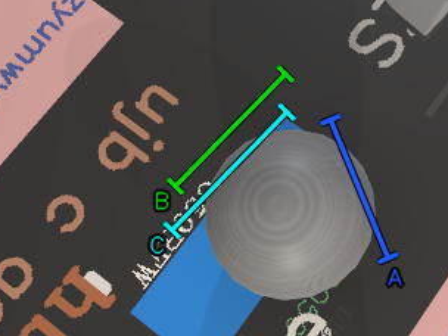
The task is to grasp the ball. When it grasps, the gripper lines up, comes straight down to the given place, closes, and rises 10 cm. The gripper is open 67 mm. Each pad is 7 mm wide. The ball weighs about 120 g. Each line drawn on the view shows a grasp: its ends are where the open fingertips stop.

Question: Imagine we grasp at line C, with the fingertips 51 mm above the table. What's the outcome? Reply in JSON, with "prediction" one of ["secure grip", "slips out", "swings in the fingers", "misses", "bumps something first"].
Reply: {"prediction": "slips out"}
